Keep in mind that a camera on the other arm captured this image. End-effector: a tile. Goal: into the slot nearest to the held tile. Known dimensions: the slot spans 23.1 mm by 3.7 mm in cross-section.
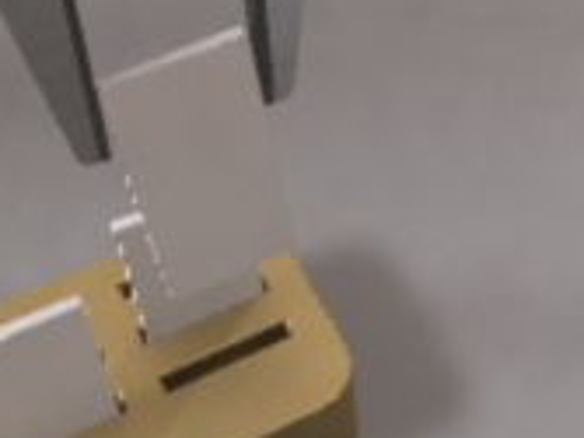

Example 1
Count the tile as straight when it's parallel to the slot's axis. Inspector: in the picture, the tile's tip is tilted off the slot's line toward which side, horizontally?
Right
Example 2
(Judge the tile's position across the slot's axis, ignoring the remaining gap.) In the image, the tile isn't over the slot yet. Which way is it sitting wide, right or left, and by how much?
Right, 4.0 mm
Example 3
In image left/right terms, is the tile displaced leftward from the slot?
No
